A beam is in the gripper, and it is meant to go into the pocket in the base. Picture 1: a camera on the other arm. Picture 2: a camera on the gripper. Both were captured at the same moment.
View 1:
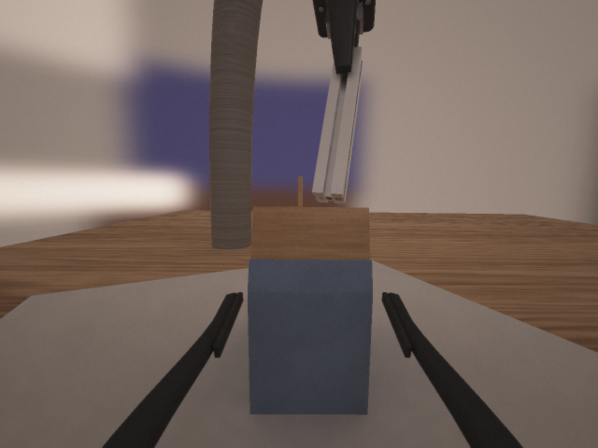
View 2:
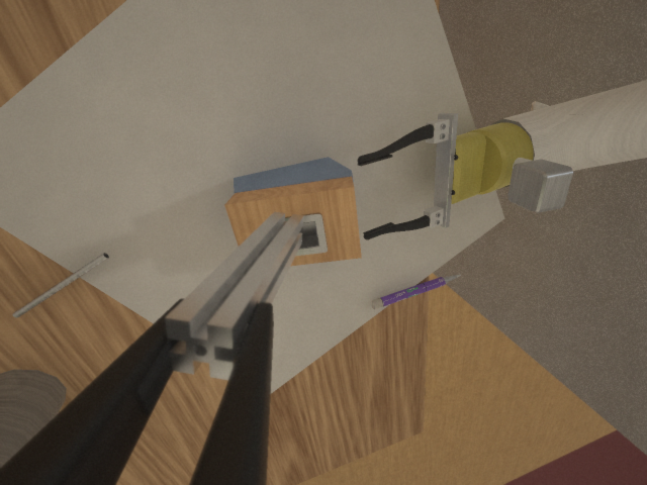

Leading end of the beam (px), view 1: (329,198)
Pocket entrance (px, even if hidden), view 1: (306,217)
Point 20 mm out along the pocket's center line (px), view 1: (306,188)
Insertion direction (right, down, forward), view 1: [-0.01, 0.98, -0.18]
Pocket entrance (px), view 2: (303,236)
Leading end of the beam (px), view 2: (288,227)
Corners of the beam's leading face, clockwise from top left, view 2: (274,211), (303,215), (301,243), (273,239)
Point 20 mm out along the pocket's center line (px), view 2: (300,249)
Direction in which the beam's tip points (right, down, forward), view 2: [0.11, -0.36, 0.93]
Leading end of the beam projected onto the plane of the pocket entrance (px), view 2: (291,218)
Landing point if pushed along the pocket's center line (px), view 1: (329,219)
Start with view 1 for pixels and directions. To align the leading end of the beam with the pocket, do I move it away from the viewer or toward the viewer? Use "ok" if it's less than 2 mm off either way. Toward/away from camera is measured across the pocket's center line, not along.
Toward
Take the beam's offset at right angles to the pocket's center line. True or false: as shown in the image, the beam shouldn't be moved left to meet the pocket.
False
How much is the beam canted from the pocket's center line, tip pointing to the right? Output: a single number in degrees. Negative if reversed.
-8.3
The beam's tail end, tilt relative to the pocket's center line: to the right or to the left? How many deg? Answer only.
8.3° right
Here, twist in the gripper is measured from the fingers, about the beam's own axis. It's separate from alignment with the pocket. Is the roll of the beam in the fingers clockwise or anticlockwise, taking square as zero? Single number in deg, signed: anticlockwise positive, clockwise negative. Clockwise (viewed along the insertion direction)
-3.4
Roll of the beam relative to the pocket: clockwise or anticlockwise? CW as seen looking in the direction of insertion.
Clockwise
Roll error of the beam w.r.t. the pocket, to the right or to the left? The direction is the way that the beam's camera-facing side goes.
Left
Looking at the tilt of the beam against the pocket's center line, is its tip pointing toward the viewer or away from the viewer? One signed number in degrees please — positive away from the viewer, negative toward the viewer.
-4.0
